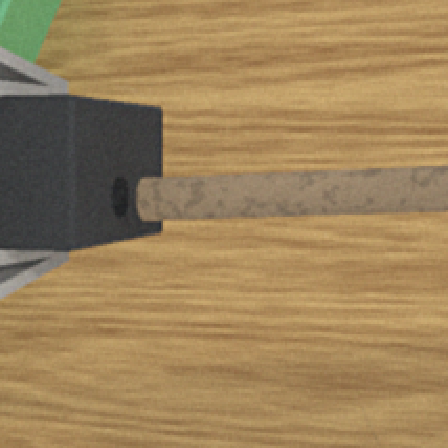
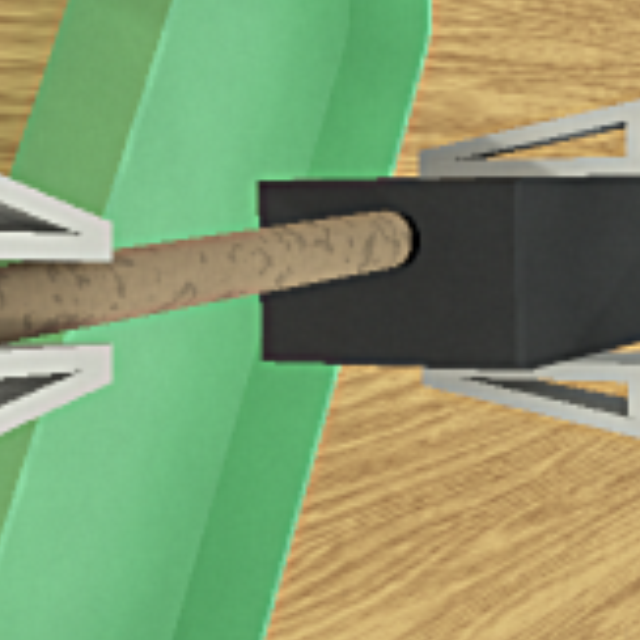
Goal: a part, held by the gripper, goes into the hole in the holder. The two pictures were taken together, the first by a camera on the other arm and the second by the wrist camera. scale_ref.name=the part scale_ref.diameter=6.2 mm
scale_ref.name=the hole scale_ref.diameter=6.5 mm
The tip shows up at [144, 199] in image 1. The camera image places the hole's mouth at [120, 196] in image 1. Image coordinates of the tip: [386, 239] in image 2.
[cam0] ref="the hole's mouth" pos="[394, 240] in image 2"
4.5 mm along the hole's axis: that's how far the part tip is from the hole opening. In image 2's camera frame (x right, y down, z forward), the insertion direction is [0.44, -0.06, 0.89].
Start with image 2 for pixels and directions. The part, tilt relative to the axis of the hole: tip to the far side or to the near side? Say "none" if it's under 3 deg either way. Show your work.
If it were straight, the part would be seen about 29° from end-on
It's seen about 30° from end-on
Its rear end leans 30 - 29 = 1° to the far side, so its tip points to the near side
Answer: none
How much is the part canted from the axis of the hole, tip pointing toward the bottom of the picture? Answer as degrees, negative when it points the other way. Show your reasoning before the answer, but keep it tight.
Tip at [386, 239]
50 mm back along its center line: [92, 288]
If it were straight, that would be at [98, 263]
The difference has a component of 24.6 px toward the bottom of the picture
At about 11.82 px/mm, that's 24.6 / 11.82 = 2.1 mm
Its rear end leans asin(2.1 / 50) = 2° that way, so its tip points toward the top of the picture
Answer: -2
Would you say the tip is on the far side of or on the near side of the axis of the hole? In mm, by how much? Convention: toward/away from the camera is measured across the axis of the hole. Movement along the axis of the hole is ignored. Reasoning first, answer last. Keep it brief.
Image 2: tip at [386, 239], hole at [394, 240]
Image 1: tip at [144, 199], hole at [120, 196]
Let g be the gap along the axis, d the offset away from image 2's camera, and s the offset downward in image 2
s ≈ -0.2 mm
In image 2 it looks 0.9 mm out along the axis: 0.48 g + 0.88 d = 0.9
In image 1 it looks 3.5 mm out along the axis: 0.92 g + 0.4 d - 0.05 s = 3.5
Solving: g = 4.4 mm, d = -1.4 mm
Answer: 1.4 mm to the near side
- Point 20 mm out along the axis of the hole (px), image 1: [249, 198]
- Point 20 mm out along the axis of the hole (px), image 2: [299, 248]
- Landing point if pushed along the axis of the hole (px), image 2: [405, 237]
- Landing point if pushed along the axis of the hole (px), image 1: [116, 199]
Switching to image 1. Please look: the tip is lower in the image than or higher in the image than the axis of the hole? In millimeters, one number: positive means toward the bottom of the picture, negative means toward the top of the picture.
+0.3
